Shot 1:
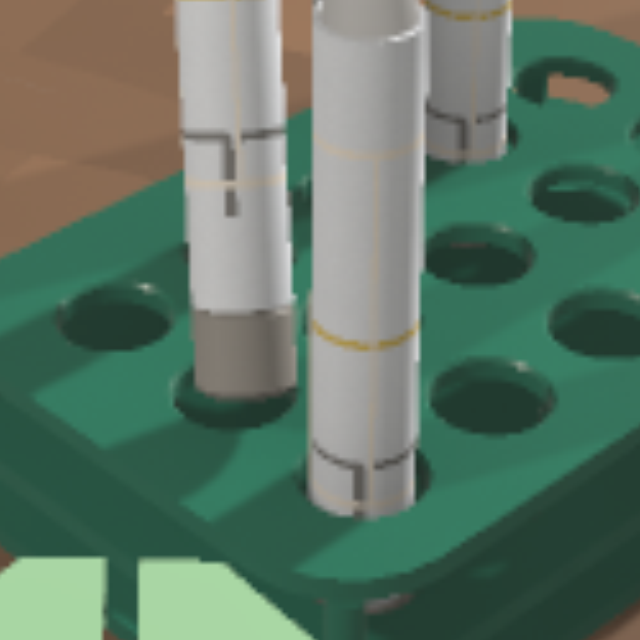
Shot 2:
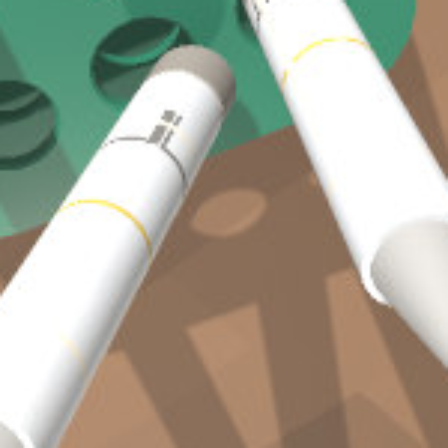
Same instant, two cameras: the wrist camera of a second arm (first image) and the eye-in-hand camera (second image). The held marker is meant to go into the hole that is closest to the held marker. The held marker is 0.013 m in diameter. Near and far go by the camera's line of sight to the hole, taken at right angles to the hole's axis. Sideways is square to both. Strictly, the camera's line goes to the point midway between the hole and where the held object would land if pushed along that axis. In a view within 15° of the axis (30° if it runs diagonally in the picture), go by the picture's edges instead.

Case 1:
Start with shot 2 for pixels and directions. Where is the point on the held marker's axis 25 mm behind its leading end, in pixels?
(152, 155)

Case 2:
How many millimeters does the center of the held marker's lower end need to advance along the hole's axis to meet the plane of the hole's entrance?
4.9 mm

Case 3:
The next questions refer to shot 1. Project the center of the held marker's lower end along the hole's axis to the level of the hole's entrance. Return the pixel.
(247, 421)

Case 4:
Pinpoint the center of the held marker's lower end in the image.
(246, 390)

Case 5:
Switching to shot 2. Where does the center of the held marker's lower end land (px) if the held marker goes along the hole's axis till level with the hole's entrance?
(189, 67)

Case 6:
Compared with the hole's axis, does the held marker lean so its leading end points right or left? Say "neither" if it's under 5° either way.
Right

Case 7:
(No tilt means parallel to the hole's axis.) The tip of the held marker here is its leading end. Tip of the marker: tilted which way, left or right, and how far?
20° to the right

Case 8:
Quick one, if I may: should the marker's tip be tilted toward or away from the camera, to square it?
Toward

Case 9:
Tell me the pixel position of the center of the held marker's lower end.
(194, 83)

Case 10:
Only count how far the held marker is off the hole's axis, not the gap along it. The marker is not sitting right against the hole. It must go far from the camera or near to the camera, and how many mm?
Near to the camera, by 2.5 mm.

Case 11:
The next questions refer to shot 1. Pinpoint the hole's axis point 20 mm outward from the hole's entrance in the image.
(230, 260)

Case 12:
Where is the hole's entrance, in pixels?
(232, 390)

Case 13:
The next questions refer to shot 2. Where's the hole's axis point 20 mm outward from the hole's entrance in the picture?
(163, 135)

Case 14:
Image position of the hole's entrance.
(145, 67)

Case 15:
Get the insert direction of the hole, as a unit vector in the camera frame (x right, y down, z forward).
[0.00, -0.61, 0.80]

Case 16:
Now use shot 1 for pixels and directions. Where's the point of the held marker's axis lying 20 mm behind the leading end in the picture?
(238, 233)

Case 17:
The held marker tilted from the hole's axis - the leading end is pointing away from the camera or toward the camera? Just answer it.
Toward

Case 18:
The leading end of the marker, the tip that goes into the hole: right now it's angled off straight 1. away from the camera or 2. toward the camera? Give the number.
2
